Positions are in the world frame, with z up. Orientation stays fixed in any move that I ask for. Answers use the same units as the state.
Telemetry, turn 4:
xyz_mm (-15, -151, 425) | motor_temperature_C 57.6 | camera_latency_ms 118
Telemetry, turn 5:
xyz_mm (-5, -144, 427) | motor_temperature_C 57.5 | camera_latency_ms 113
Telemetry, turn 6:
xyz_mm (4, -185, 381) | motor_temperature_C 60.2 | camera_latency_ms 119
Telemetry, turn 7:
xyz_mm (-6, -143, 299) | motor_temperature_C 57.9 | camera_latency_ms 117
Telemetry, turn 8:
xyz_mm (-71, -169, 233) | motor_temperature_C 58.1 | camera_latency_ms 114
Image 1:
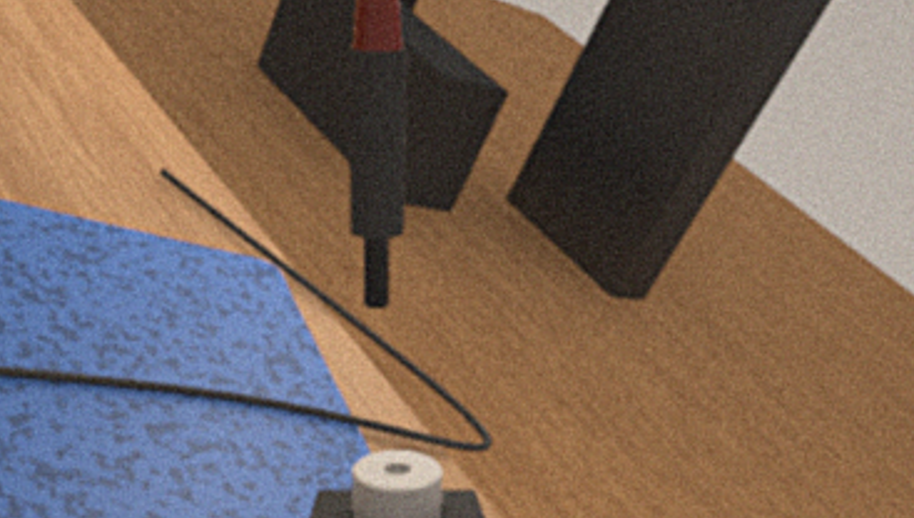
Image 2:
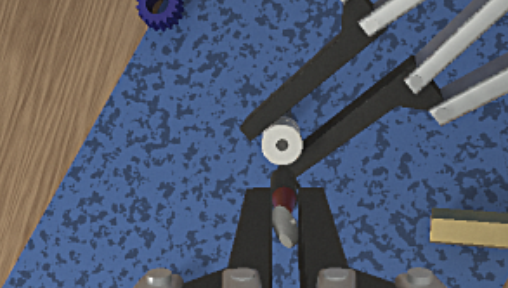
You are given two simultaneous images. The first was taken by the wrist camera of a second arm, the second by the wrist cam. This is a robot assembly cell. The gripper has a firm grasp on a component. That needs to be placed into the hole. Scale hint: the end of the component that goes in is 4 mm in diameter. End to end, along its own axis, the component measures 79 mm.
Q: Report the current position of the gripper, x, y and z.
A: (-71, -169, 233)

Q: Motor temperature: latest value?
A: 58.1 C

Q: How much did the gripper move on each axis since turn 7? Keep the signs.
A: (-65, -26, -66)

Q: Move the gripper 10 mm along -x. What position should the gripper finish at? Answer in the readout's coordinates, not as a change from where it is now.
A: (-81, -169, 233)
